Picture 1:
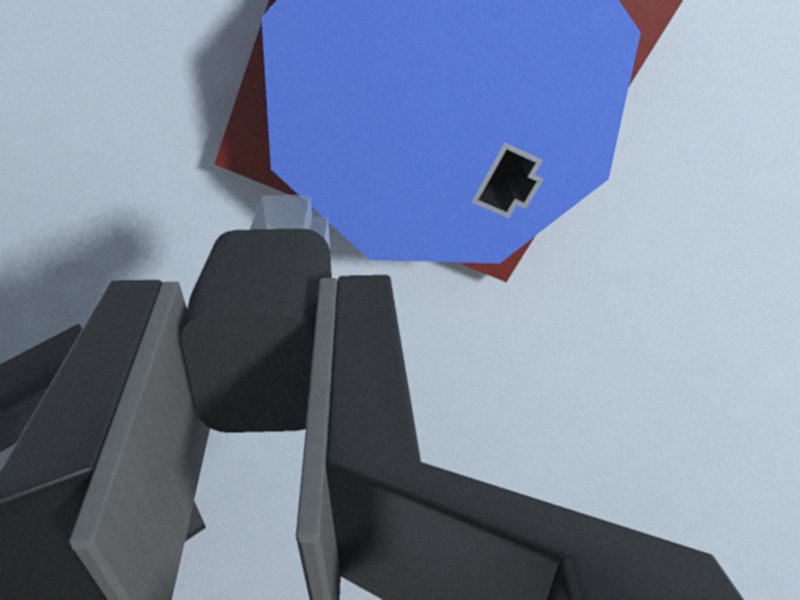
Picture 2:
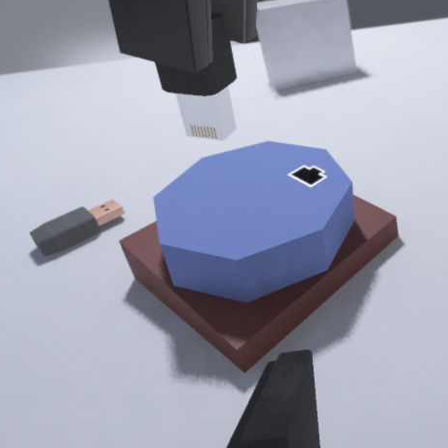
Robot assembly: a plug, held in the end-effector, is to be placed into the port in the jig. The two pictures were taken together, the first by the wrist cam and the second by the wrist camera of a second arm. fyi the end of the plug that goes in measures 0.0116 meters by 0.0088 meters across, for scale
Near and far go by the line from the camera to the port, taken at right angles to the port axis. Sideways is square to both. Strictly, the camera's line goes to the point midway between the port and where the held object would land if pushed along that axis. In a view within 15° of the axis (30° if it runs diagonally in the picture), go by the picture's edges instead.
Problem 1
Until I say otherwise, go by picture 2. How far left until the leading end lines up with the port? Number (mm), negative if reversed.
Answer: -27.4
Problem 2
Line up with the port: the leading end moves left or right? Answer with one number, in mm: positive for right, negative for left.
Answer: 27.4
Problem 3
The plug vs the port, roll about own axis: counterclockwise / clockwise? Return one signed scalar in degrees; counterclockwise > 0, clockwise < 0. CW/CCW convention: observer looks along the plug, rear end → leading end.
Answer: 25.5
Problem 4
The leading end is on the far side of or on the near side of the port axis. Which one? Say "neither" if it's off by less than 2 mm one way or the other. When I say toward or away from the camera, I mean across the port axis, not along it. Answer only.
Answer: Near side
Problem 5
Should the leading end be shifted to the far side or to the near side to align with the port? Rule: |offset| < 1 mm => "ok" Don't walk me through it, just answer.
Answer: Far side
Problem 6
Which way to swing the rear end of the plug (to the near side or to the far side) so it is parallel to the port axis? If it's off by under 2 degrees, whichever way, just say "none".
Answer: none
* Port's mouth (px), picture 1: [506, 181]
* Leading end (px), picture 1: [290, 232]
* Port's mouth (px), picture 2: [307, 175]
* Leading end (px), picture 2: [212, 133]
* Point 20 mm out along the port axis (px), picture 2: [302, 131]
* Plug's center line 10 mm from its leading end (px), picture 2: [204, 101]
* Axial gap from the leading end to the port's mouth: 39.5 mm
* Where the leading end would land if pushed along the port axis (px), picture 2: [236, 238]
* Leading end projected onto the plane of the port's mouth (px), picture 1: [313, 142]
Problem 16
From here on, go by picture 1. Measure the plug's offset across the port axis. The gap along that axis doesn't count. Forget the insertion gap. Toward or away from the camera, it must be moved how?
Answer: Away from the camera
